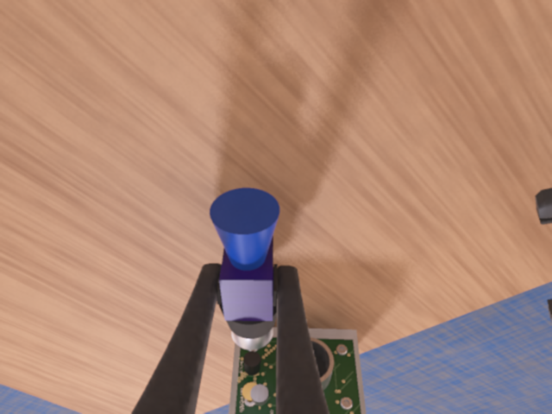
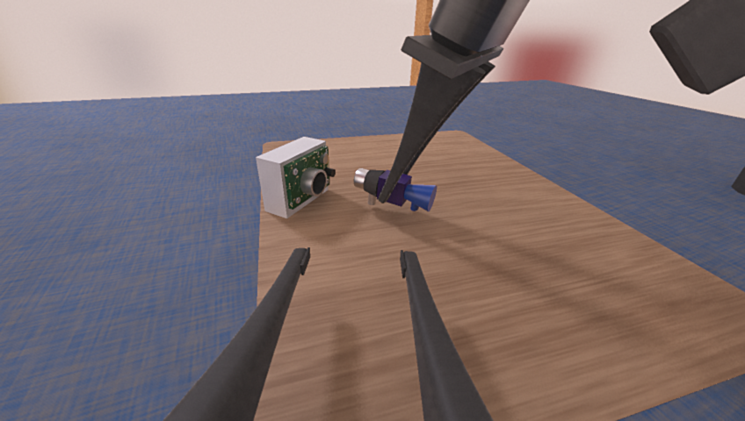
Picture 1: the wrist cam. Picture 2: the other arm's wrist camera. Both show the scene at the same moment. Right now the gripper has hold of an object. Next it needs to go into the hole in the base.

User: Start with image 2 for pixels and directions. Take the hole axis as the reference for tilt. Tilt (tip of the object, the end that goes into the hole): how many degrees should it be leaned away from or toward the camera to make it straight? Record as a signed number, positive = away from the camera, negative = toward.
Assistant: 3.1°

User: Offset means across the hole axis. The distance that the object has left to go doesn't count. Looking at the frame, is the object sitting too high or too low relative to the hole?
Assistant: Too high

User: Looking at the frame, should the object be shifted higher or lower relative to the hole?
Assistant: Lower

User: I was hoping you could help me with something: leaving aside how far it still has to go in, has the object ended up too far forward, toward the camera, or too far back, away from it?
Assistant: back

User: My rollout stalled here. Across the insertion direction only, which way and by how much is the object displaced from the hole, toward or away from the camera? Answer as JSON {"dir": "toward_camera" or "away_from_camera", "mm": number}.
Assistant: {"dir": "away_from_camera", "mm": 18.6}

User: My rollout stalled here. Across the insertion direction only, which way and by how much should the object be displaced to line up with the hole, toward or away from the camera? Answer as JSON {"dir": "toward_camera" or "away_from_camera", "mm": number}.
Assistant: {"dir": "toward_camera", "mm": 18.6}

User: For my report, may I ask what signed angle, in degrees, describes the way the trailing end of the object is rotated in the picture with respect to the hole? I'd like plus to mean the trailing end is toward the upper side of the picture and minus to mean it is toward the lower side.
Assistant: -1.9°
